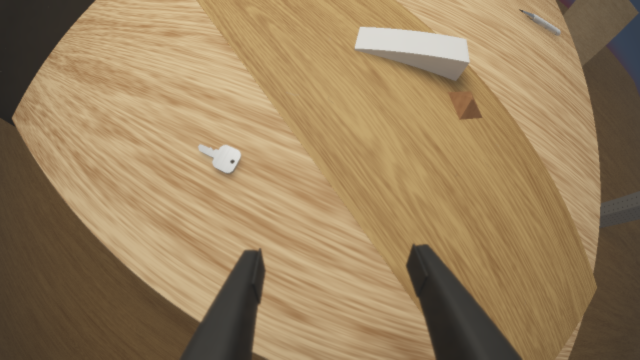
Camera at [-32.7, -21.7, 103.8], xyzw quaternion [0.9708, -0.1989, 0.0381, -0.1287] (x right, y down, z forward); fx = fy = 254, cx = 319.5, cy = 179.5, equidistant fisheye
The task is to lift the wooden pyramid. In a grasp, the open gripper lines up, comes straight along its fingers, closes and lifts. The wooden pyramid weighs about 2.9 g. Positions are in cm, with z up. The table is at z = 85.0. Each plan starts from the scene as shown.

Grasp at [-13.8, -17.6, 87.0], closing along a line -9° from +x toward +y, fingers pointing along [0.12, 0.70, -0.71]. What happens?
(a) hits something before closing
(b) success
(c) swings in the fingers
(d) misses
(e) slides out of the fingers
d

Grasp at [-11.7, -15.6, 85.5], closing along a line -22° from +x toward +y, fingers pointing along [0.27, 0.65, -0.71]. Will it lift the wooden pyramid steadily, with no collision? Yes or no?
No
